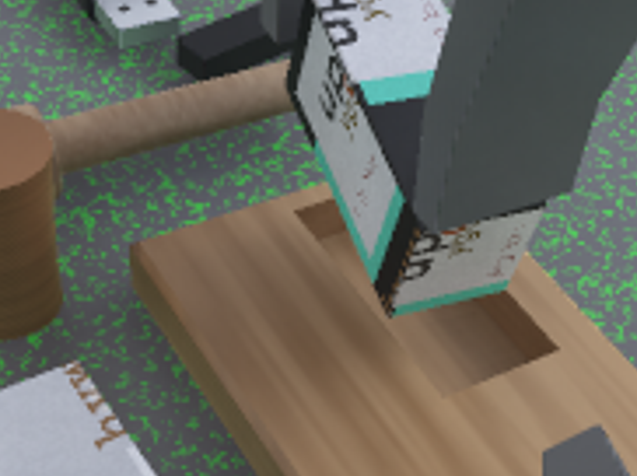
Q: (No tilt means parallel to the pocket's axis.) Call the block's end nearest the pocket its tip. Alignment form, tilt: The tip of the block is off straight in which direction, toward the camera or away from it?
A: The tip is off straight by 12° away from the camera.
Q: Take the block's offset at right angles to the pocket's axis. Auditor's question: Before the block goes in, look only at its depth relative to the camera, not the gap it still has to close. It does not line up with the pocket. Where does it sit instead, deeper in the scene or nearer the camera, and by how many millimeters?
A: Deeper in the scene, 5.1 mm
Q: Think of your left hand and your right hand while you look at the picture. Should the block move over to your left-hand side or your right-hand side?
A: It should move over to the right-hand side.
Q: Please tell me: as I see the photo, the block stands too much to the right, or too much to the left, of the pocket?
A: Too much to the left
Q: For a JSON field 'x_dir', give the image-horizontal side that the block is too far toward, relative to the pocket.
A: left
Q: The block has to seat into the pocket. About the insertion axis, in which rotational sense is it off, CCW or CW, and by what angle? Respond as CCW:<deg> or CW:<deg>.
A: CW:7
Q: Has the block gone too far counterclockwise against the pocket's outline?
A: No
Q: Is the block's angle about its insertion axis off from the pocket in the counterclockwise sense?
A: No.
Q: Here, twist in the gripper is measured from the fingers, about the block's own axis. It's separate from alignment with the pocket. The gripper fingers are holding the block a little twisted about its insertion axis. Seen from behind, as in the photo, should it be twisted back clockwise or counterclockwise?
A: Counterclockwise
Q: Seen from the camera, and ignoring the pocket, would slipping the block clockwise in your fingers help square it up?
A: No
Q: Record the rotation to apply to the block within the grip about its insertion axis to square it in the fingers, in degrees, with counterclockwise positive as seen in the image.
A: +5°
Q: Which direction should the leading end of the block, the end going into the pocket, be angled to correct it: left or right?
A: right
